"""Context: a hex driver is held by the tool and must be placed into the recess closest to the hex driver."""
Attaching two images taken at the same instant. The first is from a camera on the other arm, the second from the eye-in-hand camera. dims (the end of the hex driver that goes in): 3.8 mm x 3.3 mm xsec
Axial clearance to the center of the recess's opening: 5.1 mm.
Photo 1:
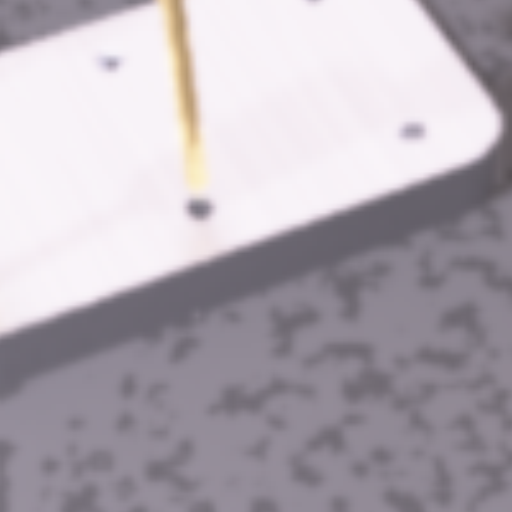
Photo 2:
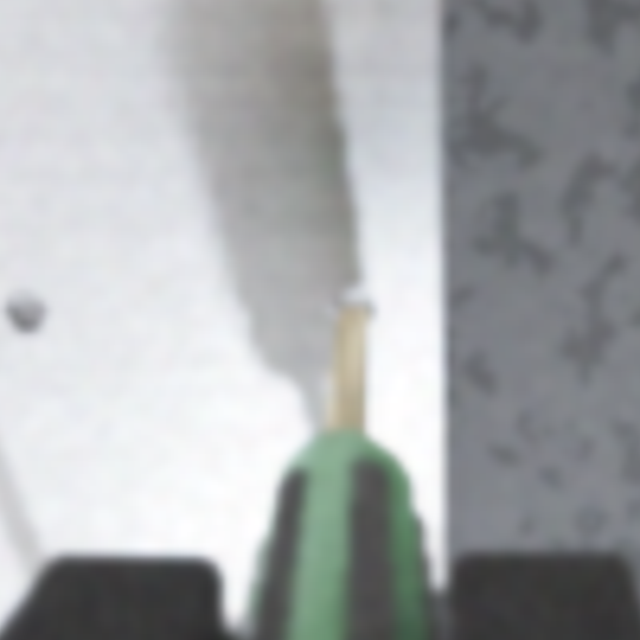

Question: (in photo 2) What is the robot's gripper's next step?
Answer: It's lined up and straight, so guide it straight in.

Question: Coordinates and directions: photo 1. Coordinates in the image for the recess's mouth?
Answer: (199, 207)

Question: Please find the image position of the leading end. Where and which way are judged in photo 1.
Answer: (197, 183)

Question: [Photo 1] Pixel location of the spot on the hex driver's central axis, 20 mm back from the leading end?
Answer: (184, 86)

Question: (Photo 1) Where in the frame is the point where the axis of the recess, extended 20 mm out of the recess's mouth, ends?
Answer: (189, 110)

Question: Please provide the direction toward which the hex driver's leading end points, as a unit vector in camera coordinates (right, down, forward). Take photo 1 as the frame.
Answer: [0.02, 0.63, 0.78]

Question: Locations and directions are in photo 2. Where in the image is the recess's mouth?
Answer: (355, 311)

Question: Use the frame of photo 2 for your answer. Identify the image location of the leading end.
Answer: (354, 320)

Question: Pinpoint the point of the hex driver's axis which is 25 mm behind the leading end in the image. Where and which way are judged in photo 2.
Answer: (350, 382)

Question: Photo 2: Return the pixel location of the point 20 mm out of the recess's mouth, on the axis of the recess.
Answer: (348, 352)

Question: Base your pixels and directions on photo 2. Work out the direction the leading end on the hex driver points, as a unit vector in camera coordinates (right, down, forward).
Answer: [-0.04, -0.41, 0.91]

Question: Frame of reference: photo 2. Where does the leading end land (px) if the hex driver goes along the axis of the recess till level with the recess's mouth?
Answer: (355, 311)

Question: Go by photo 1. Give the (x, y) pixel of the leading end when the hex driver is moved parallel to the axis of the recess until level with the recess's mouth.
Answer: (199, 207)
